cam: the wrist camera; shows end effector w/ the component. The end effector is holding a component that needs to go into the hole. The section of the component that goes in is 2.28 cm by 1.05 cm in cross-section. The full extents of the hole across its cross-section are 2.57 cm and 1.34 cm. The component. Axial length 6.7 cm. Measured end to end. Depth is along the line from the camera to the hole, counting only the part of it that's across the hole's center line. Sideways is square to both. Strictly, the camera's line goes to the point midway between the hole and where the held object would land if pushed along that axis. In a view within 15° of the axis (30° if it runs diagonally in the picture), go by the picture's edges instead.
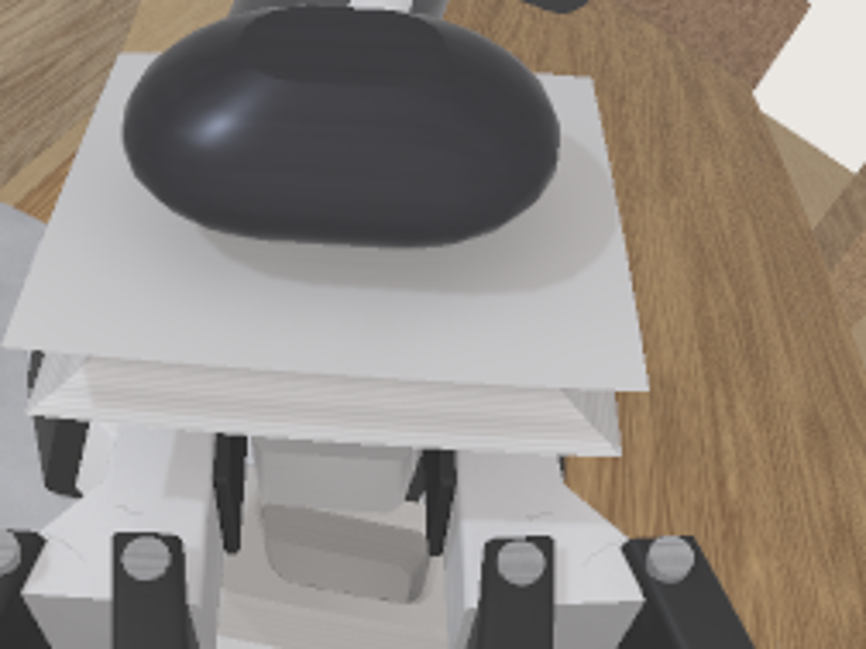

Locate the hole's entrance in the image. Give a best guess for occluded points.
(351, 549)
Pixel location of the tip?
(333, 477)
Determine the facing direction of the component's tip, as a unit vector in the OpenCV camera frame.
[0.00, 0.70, 0.71]
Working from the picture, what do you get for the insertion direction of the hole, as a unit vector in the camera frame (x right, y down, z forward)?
[-0.29, 0.77, 0.57]
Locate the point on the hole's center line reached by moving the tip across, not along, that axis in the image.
(375, 507)
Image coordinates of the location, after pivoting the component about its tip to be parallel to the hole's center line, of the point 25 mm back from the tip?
(399, 341)
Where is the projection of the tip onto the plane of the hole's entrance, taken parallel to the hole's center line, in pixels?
(311, 520)
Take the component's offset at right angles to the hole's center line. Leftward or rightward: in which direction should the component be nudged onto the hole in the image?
Rightward
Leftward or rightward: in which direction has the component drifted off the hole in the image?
Leftward
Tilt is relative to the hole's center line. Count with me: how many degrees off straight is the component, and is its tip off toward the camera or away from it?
15 degrees, away from the camera.
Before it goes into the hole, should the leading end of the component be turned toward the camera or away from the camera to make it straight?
toward
